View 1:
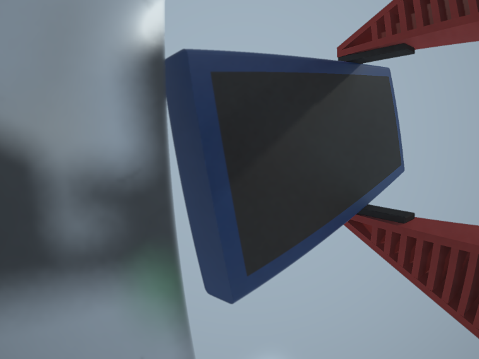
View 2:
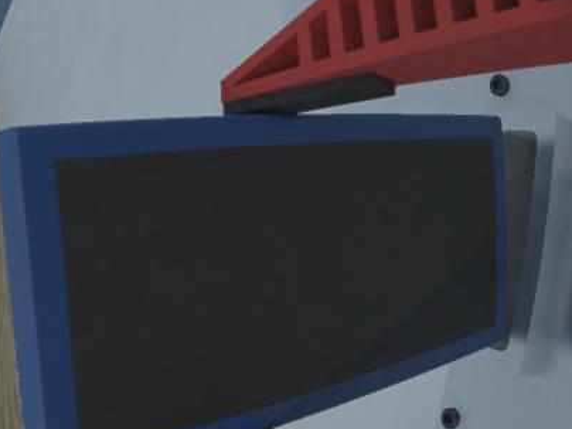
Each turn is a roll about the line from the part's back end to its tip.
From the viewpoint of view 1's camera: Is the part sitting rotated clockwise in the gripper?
No
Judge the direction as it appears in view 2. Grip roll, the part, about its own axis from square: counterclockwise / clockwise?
Clockwise
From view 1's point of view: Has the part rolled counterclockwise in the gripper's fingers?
Yes
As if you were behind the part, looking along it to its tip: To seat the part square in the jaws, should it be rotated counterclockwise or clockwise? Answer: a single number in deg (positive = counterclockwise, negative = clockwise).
+6
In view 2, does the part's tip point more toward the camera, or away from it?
Away
